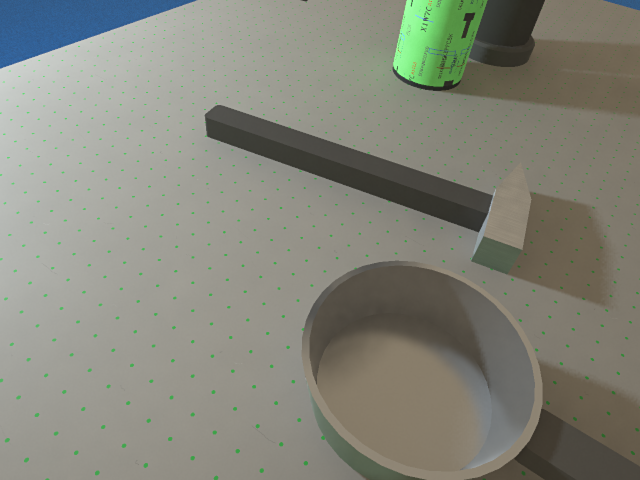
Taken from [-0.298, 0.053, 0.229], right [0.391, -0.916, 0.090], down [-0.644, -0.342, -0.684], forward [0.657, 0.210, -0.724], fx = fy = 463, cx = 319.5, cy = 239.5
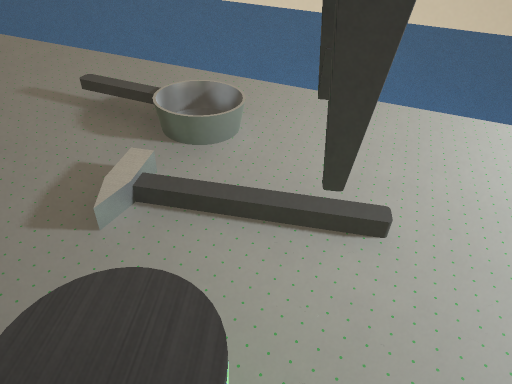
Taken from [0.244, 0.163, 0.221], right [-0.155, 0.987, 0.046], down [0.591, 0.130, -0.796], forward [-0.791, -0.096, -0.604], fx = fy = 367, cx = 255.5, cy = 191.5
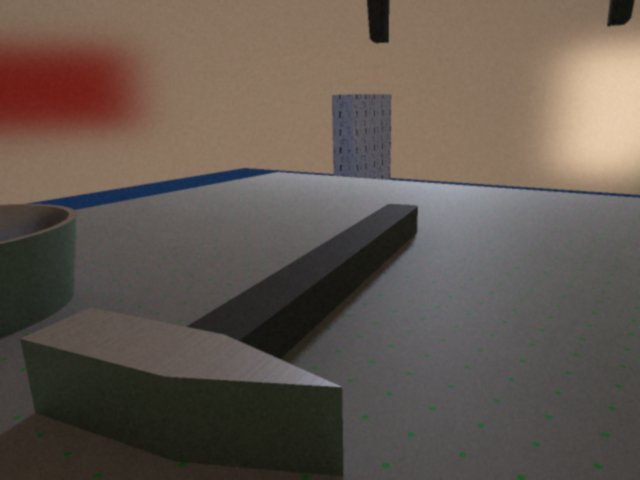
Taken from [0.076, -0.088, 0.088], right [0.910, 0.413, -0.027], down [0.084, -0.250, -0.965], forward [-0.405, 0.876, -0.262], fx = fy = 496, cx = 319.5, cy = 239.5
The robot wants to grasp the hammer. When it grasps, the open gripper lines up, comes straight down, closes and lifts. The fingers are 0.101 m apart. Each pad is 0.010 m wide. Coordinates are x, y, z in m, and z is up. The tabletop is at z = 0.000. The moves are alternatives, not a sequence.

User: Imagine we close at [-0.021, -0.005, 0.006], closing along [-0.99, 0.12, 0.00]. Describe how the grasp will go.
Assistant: It slips out as the fingers close.

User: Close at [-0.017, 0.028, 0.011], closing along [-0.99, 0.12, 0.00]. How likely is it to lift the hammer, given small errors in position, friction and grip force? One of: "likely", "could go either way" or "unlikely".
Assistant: likely

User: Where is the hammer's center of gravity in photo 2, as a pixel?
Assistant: [145, 183]

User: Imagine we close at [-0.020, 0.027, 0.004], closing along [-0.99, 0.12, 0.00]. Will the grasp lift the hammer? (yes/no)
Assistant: yes

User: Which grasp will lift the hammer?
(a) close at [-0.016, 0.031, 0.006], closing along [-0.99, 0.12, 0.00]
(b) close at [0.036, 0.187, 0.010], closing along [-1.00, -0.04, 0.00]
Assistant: (a)

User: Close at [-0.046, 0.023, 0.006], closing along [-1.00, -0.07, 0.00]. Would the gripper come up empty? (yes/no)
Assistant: no
